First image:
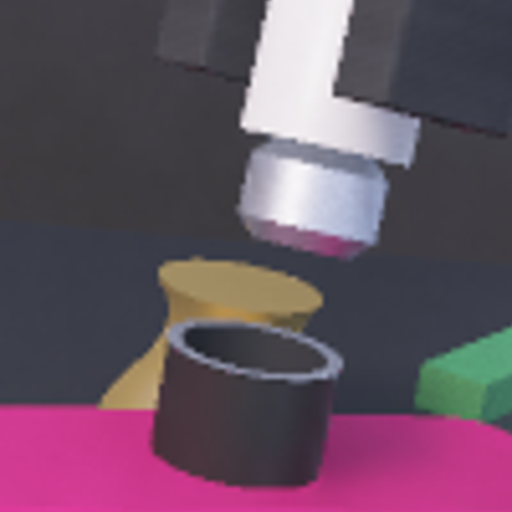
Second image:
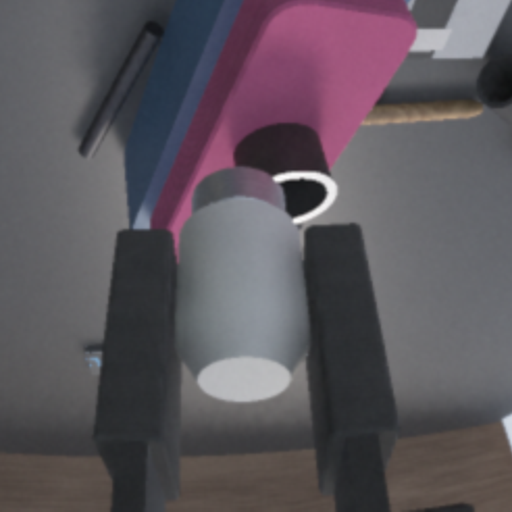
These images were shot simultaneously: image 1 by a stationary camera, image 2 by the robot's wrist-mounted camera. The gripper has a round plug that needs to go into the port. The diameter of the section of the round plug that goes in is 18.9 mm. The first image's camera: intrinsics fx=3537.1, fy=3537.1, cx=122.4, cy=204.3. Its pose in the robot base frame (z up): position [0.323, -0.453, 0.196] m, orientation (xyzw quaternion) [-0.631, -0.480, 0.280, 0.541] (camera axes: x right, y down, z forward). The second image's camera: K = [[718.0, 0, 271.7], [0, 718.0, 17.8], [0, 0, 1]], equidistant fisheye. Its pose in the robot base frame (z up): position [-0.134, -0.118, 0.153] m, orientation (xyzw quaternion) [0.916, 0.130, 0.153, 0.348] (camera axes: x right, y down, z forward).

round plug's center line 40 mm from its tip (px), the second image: (243, 353)
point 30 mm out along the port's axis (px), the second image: (317, 312)
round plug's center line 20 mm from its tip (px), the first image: (334, 103)
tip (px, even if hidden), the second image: (237, 190)
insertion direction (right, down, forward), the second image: [-0.19, -0.68, 0.71]
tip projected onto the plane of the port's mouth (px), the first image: (290, 304)
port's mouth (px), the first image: (254, 349)

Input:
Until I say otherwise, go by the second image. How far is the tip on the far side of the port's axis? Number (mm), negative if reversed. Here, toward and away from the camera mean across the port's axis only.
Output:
-21.6
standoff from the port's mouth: 7.9 mm
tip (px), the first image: (301, 248)
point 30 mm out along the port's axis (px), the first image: (296, 126)
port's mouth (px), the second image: (289, 200)
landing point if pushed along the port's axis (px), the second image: (231, 159)

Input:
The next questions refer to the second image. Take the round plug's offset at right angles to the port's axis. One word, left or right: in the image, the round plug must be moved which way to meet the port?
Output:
right

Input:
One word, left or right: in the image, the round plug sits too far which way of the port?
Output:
left
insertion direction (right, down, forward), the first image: [-0.17, 0.95, 0.26]

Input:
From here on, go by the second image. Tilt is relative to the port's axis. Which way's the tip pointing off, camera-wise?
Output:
Away from the camera.
